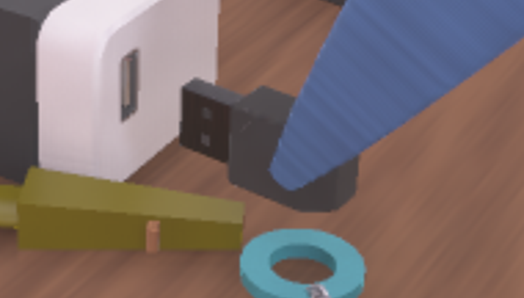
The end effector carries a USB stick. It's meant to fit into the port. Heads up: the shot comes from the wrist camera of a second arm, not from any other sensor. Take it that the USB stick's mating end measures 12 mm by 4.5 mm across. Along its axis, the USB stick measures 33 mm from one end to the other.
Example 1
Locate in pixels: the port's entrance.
(129, 85)

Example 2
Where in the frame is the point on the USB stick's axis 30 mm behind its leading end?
(334, 168)

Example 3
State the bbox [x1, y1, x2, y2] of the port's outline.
[121, 49, 137, 121]

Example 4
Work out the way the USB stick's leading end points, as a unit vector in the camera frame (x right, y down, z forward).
[-0.79, -0.28, 0.54]

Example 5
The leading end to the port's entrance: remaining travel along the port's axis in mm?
18.0 mm

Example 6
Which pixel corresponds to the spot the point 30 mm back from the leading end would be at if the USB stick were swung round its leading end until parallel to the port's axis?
(342, 160)

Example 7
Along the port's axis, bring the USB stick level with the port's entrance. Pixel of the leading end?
(100, 83)

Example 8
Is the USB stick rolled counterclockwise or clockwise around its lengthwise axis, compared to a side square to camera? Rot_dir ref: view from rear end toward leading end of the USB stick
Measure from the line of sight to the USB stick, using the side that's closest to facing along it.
Counterclockwise

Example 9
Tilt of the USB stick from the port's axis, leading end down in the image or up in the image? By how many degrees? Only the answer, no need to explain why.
Up, 3.1 degrees

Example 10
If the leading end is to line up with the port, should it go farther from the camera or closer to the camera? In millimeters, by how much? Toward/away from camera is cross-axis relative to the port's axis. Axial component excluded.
Farther, 10.7 mm

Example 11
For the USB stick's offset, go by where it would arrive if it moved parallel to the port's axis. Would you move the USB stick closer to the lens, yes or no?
No

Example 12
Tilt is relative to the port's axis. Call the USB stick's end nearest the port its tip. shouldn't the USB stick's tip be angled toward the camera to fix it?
yes
